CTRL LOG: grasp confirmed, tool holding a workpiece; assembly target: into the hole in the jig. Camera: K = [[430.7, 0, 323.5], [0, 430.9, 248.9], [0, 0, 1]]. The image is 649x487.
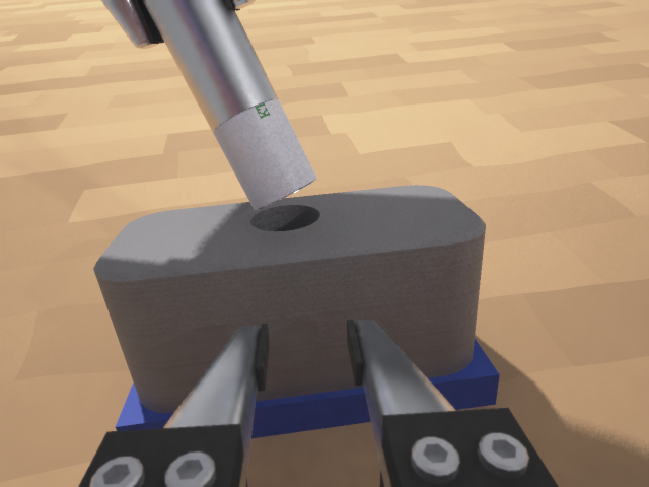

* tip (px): [286, 195]
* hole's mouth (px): [285, 217]
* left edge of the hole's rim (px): [250, 221]
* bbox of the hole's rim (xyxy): [250, 204, 320, 231]
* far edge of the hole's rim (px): [284, 205]
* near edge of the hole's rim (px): [287, 230]
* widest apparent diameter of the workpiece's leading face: 71 px
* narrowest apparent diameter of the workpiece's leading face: 4 px
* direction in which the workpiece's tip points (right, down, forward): [0.44, 0.87, 0.20]
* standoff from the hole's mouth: 7 mm
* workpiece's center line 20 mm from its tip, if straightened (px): [276, 115]
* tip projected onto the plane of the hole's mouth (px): [289, 219]
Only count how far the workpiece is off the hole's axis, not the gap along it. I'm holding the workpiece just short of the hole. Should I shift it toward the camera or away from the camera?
I should shift it away from the camera.
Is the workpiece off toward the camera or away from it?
toward
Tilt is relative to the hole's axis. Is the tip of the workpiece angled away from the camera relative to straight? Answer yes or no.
no
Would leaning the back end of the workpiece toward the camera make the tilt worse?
No
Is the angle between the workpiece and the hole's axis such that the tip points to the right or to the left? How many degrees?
21 deg right
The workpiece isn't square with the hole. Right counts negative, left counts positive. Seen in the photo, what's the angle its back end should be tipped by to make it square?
-21°
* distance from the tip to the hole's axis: 2 mm
